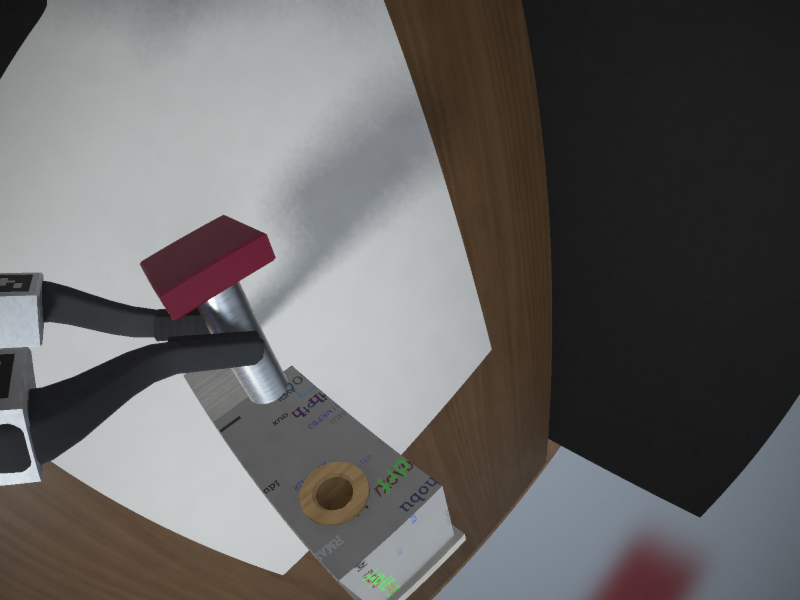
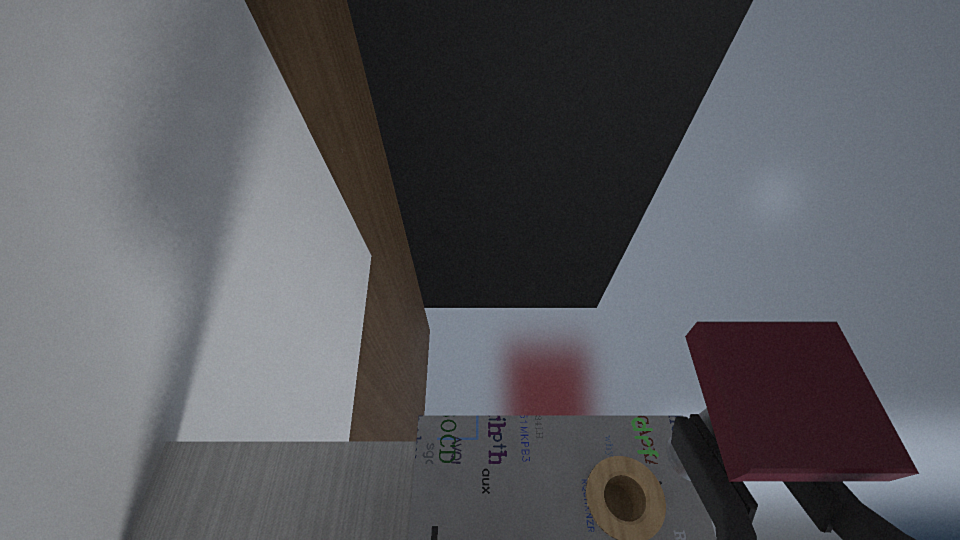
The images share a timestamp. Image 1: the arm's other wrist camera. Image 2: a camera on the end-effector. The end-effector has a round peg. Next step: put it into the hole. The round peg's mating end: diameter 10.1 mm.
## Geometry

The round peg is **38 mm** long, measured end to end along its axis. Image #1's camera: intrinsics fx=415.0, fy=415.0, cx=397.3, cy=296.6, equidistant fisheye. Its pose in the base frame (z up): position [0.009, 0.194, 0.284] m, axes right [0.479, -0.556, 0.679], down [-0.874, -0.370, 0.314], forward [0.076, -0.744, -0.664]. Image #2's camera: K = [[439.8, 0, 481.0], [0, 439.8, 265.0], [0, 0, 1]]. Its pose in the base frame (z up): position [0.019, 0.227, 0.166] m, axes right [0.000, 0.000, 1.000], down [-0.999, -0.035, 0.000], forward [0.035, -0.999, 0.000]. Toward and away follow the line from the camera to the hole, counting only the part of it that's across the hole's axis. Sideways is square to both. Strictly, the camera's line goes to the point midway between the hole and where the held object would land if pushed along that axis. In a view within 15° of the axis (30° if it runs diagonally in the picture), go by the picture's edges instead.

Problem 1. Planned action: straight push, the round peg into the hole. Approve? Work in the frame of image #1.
Yes. It's lined up and straight, so guide it straight in.
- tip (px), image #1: [268, 387]
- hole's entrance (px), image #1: [333, 491]
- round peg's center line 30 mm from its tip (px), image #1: [212, 282]
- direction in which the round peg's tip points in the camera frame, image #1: [0.19, 0.80, 0.57]
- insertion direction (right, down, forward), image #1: [0.19, 0.80, 0.57]
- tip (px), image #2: [691, 455]
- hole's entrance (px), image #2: [625, 497]
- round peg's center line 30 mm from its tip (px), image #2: [767, 407]
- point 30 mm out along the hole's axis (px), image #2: [658, 476]
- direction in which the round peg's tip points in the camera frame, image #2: [0.00, 0.59, 0.81]
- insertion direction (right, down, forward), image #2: [0.00, 0.59, 0.81]
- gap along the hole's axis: 51.4 mm
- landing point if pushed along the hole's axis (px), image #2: [625, 497]
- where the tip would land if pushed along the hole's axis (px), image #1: [333, 491]
